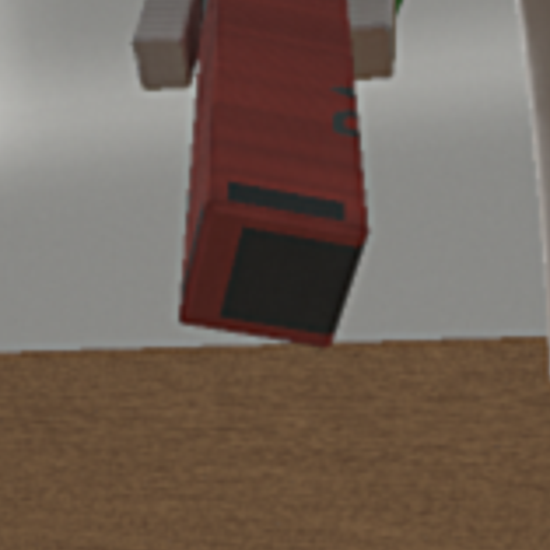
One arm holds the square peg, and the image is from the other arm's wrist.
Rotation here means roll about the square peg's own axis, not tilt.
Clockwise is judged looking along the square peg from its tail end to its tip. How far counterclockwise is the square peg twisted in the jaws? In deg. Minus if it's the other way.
19
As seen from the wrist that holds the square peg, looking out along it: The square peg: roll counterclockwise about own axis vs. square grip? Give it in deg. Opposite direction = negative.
19
